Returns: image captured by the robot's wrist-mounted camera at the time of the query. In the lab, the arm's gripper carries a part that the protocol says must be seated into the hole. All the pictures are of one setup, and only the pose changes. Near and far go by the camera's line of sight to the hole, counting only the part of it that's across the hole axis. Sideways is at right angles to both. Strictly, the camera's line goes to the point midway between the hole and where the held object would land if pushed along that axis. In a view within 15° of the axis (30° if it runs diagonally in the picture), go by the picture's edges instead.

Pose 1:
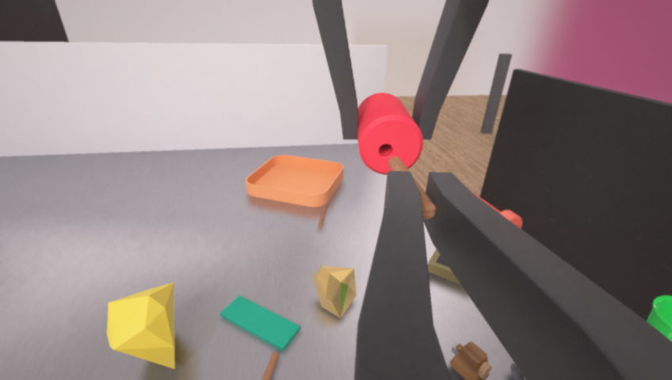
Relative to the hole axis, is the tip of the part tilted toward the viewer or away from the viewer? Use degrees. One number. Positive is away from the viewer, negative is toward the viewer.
6
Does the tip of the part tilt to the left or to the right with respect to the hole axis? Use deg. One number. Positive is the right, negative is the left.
-4
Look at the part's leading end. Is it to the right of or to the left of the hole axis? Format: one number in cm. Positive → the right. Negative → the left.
0.26
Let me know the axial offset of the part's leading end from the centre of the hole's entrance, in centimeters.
1.72 cm

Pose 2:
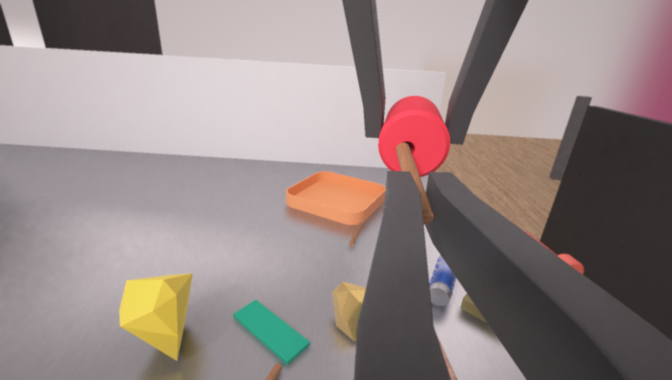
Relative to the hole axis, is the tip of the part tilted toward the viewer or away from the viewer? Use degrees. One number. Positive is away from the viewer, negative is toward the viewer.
-9
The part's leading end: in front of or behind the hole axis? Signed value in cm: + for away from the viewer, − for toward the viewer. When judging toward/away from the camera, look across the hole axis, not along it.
-0.09
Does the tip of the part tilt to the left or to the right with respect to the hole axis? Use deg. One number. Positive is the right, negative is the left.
-9
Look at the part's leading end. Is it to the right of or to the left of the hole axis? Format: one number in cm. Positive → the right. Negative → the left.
-0.23
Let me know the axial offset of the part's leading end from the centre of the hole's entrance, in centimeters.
0.23 cm

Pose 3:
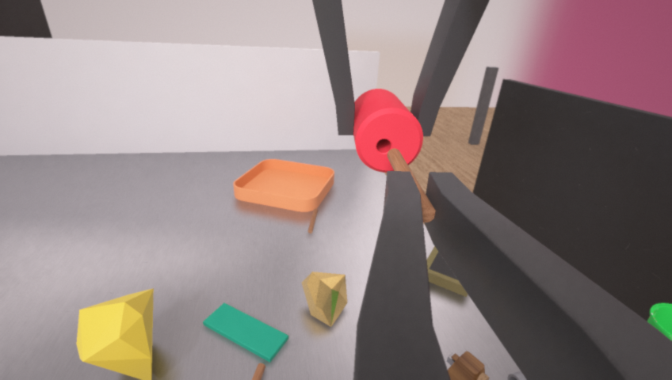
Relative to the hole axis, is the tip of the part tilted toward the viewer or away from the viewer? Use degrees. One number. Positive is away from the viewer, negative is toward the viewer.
-1
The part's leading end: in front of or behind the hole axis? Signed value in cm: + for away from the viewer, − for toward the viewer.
0.34
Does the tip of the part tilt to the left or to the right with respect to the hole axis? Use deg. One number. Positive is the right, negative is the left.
-1
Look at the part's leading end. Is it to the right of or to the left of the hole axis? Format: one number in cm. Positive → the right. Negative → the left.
0.29
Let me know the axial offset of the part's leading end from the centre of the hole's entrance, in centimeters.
0.81 cm

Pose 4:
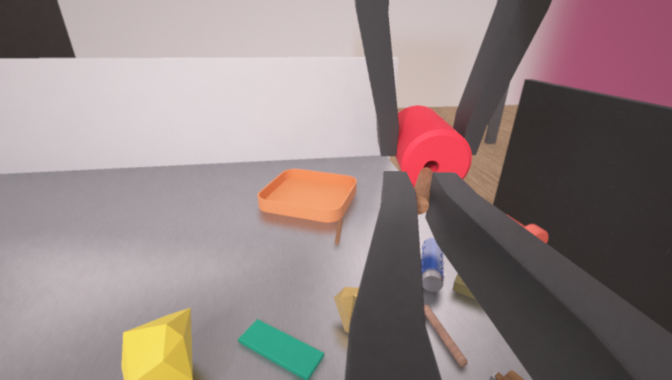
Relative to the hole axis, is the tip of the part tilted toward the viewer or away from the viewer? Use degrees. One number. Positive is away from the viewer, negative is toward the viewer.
19
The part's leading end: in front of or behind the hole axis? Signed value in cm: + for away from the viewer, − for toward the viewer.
0.07
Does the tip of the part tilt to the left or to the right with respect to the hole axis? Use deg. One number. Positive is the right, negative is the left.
7
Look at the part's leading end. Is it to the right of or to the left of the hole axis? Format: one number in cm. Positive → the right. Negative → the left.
-0.39
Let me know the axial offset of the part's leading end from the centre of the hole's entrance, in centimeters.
0.14 cm

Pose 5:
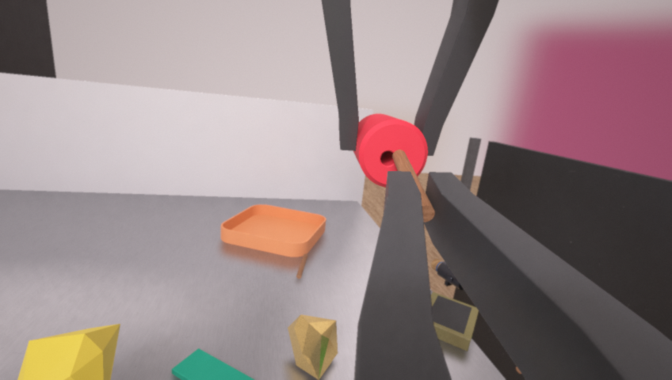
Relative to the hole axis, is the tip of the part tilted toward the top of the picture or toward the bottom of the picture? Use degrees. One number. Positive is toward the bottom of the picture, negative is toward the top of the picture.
-10
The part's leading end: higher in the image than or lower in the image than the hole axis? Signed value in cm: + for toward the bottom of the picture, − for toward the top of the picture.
-0.16
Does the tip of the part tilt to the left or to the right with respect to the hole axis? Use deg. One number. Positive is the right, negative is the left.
2
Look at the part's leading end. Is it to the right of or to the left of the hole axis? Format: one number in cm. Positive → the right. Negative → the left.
0.56
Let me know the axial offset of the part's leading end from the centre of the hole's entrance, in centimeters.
0.08 cm

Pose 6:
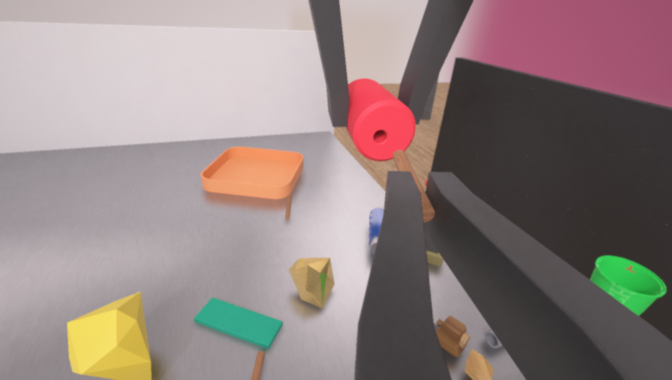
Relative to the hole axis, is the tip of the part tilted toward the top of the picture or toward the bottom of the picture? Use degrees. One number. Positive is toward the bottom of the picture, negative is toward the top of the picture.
4
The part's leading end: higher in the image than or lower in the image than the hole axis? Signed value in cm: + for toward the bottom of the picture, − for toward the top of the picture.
0.31
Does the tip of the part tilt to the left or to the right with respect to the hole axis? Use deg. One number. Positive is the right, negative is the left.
10
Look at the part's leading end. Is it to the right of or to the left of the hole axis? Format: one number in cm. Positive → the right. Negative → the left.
0.47
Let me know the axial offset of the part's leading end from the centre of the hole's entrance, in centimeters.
2.03 cm

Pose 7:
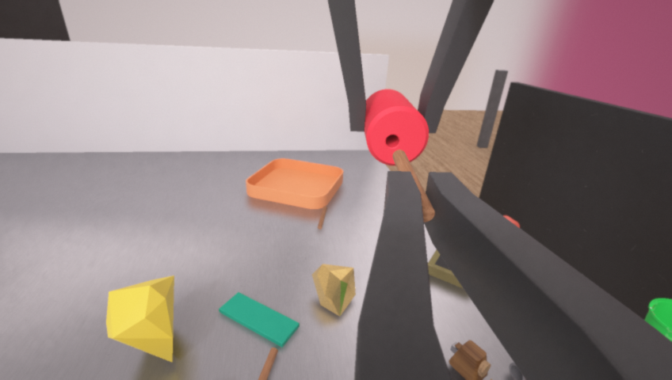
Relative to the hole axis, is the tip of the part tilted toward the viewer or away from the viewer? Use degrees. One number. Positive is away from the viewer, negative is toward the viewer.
0
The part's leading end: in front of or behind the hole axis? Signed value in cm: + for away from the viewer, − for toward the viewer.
0.00
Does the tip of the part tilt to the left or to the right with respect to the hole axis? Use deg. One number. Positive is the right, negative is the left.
0
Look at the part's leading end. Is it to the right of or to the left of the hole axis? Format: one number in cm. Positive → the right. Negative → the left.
0.00
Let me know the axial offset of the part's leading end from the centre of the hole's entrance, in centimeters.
2.45 cm

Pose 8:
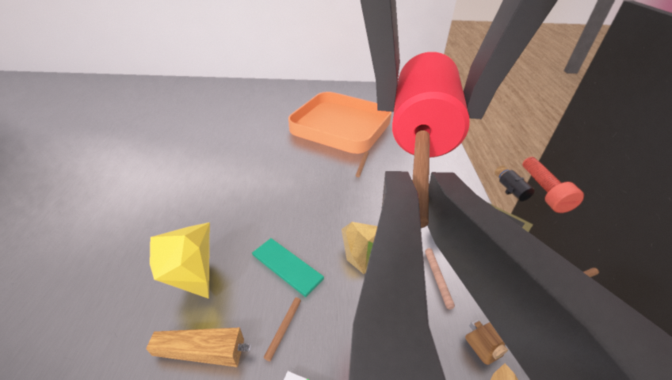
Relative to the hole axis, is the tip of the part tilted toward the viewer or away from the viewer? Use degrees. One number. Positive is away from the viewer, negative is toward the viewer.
-1
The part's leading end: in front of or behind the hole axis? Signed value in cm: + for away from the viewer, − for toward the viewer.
0.23
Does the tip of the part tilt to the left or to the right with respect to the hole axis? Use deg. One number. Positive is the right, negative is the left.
2
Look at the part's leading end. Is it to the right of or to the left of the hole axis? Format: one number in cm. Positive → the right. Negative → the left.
-0.01
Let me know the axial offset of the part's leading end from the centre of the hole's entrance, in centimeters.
0.03 cm
